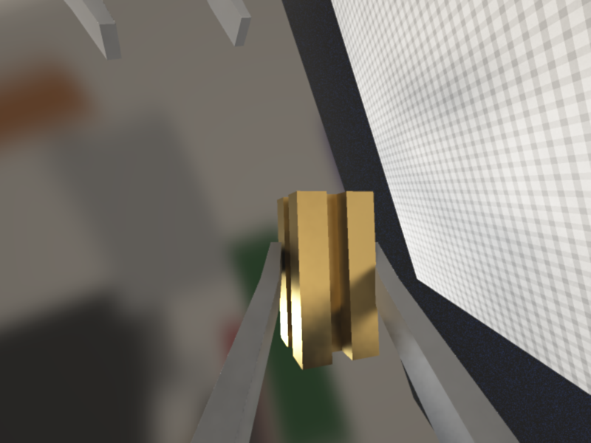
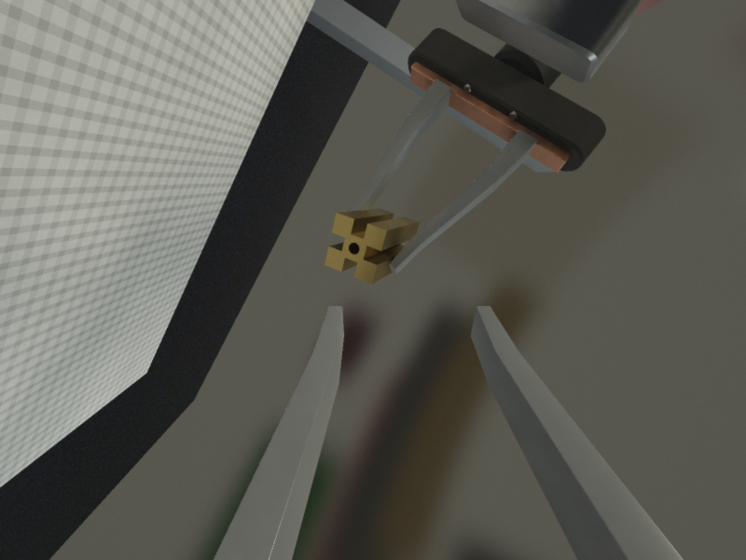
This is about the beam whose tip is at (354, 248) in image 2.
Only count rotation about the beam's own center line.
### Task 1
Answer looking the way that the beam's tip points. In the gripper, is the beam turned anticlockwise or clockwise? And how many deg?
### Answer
16.8 deg clockwise

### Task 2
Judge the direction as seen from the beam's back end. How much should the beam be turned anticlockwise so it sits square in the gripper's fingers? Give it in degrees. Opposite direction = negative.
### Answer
16.8

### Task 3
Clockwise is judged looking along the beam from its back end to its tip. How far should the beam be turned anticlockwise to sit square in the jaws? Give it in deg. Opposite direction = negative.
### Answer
16.8

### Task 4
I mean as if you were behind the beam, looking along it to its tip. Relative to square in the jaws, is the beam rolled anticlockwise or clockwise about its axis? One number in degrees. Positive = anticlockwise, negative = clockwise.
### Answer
-16.8
